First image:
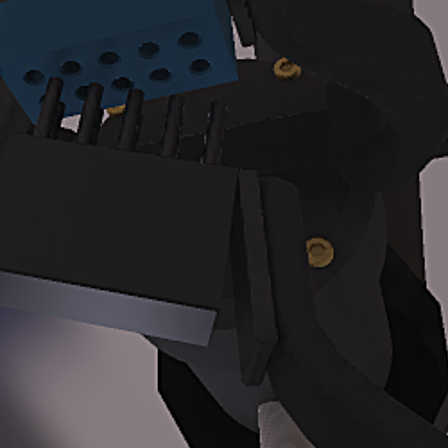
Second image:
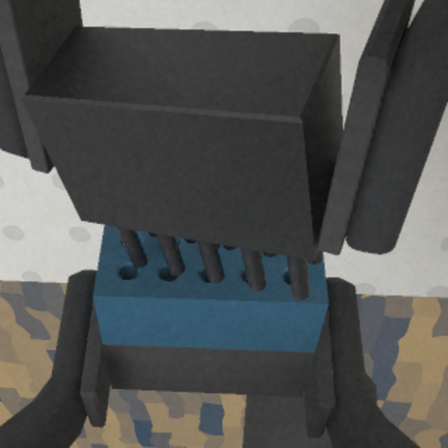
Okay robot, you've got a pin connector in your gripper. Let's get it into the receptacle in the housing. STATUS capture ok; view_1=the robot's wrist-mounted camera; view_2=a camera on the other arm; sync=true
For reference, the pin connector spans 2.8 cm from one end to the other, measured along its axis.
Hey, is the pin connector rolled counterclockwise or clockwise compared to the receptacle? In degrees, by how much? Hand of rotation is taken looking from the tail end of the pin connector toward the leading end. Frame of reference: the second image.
Clockwise, 19 degrees

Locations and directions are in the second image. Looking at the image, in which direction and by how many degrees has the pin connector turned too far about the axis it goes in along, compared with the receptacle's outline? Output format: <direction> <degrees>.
clockwise 19

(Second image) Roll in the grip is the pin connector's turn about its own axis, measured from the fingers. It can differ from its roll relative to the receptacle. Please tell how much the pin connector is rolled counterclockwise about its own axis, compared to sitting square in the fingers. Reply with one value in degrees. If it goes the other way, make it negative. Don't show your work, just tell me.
0

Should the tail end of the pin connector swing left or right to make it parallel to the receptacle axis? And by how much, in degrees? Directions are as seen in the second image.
Right, 11 degrees

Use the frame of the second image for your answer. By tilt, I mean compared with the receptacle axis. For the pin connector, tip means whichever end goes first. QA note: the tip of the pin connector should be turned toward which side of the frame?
Left

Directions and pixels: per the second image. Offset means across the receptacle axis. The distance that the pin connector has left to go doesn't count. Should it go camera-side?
No.

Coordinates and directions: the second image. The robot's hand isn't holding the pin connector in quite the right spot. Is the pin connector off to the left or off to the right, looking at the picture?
It's off to the right.

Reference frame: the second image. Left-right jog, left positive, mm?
2 mm
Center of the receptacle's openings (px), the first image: [116, 72]
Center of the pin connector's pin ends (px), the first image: [135, 105]
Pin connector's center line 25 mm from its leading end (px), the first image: [97, 286]
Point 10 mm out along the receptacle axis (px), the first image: [116, 136]
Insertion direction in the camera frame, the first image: [0.04, -0.81, 0.59]
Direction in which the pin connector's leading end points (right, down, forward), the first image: [0.22, -0.83, 0.51]
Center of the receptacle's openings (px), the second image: [210, 257]
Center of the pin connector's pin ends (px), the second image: [223, 260]
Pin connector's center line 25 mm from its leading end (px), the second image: [178, 89]
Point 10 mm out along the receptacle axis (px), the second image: [212, 202]
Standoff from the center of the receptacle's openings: 3 mm
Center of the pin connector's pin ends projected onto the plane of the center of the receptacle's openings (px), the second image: [222, 277]
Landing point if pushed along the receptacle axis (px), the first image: [135, 84]

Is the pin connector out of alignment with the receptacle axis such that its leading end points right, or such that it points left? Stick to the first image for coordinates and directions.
Right

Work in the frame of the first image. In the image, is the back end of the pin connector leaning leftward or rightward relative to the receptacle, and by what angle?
Leftward, 11°
